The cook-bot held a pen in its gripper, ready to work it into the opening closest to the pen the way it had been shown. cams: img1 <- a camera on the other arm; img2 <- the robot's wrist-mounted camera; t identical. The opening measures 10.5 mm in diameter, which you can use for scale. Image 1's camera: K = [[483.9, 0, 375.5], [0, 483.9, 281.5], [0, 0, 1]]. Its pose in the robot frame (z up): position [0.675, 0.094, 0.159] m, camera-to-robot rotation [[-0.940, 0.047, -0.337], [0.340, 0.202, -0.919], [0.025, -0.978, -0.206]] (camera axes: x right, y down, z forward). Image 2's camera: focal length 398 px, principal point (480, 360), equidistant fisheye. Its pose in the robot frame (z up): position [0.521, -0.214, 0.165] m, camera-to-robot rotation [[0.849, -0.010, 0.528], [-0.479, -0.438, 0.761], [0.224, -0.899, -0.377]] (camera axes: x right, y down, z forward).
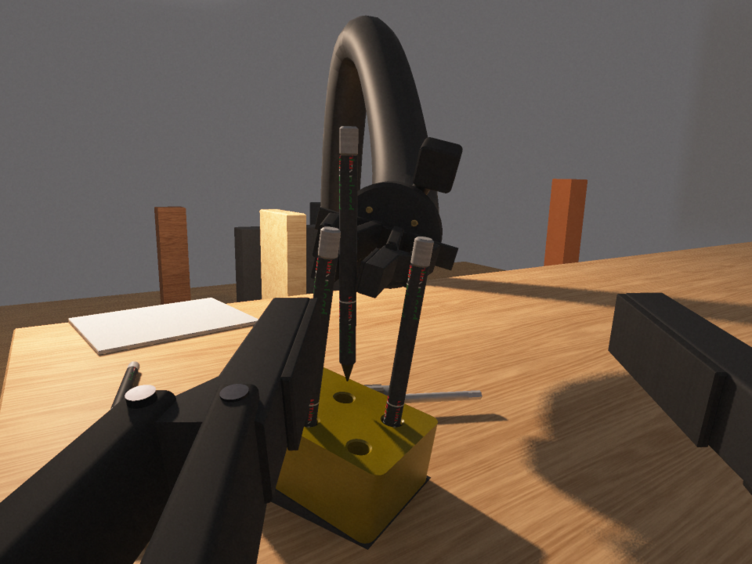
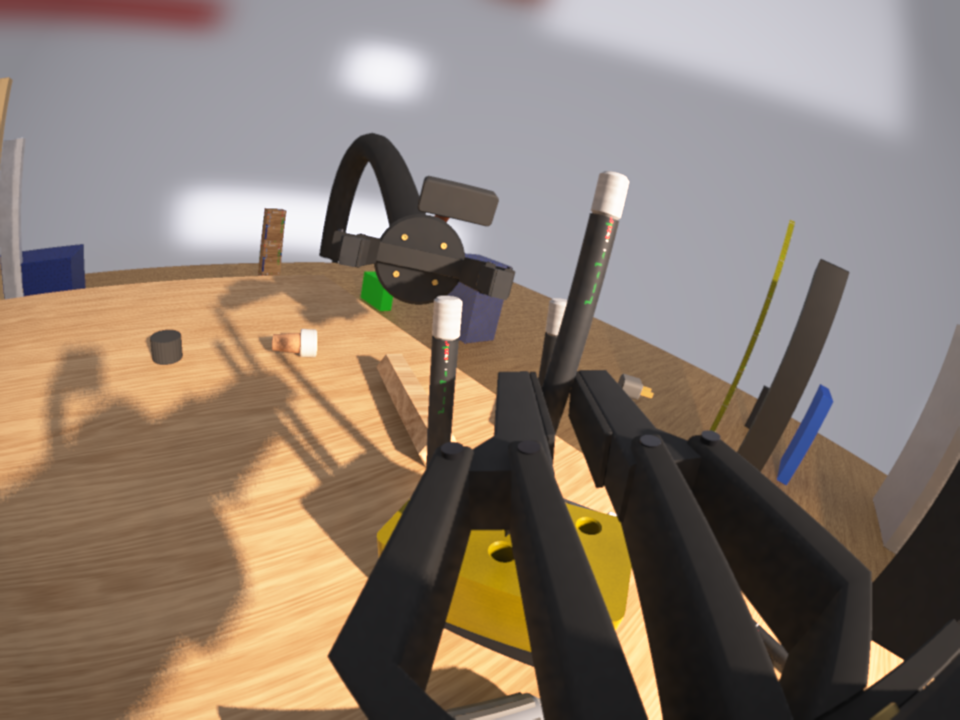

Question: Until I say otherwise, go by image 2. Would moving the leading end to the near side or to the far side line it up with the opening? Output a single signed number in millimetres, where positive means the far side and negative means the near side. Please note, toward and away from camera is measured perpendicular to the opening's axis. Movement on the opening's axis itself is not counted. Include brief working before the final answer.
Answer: Image 2: leading end at (505, 536), opening at (503, 551)
Image 1: leading end at (347, 381), opening at (344, 397)
Let g be the gap along the axis, d the offset away from image 2's camera, and s the offset to the right in image 2
s ≈ -0.2 mm
In image 2 it looks 6.2 mm out along the axis: 0.69 g + 0.72 d = 6.2
In image 1 it looks 8.6 mm out along the axis: 0.87 g - 0.47 d + 0.17 s = 8.6
Solving: g = 9.6 mm, d = -0.6 mm
Answer: 0.6

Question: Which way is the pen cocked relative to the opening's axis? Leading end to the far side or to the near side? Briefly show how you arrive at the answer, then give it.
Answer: If it were straight, the pen would be seen about 46° from end-on
It's seen about 48° from end-on
Its tail end leans 48 - 46 = 2° to the far side, so its leading end points to the near side
Answer: near side

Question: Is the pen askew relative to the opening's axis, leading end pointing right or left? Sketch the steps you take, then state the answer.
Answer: Leading end at (505, 536)
50 mm back along its center line: (544, 426)
If it were straight, that would be at (525, 424)
The difference has a component of 18.9 px right
At about 3.09 px/mm, that's 18.9 / 3.09 = 6.1 mm
Its tail end leans asin(6.1 / 50) = 7° that way, so its leading end points left
Answer: left
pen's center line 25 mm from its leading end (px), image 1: (347, 337)
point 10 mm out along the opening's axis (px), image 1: (346, 381)
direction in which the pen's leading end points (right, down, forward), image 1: [-0.02, 0.96, 0.26]
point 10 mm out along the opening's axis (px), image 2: (506, 534)
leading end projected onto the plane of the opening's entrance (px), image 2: (502, 552)
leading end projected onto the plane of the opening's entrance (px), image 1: (345, 397)
